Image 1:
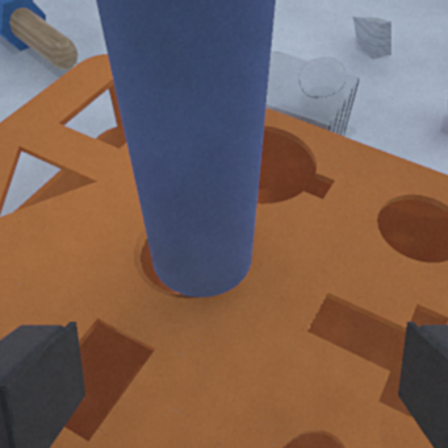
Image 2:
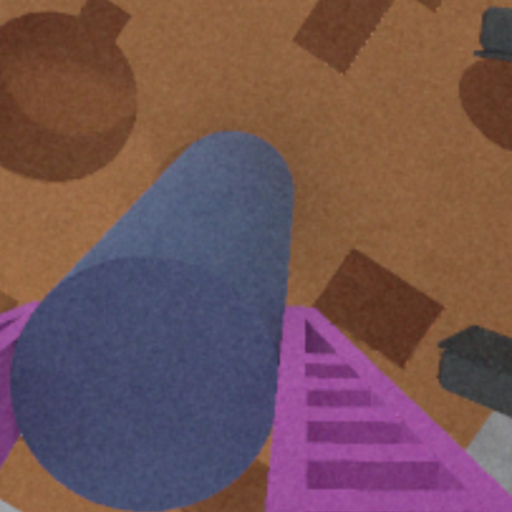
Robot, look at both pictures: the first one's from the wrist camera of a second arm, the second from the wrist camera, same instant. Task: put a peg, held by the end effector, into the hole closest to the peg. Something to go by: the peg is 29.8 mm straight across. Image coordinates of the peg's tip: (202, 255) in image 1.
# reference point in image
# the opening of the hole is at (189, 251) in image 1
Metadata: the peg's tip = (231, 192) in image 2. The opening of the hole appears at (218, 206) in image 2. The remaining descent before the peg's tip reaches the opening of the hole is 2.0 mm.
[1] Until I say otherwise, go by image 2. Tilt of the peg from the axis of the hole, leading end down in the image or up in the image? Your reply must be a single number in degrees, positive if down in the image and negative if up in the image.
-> 0

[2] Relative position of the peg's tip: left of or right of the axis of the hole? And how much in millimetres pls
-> Right, 3 mm

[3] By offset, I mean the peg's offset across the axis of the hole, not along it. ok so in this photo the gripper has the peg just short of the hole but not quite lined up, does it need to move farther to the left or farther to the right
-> farther to the left

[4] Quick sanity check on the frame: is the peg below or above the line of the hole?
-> Above

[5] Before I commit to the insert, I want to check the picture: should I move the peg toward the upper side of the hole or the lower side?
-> Move it toward the lower side in the picture.

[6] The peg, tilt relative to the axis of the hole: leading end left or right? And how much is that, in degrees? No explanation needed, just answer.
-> 0°
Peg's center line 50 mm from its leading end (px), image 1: (193, 101)
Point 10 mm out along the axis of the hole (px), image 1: (187, 229)
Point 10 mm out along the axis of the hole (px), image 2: (213, 215)
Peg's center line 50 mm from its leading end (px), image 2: (207, 248)
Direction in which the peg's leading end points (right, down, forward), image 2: [-0.04, -0.12, 0.99]
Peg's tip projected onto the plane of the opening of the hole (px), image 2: (232, 190)
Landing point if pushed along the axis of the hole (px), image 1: (202, 259)

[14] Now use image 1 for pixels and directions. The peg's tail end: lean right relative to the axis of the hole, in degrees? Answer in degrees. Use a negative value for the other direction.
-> 0
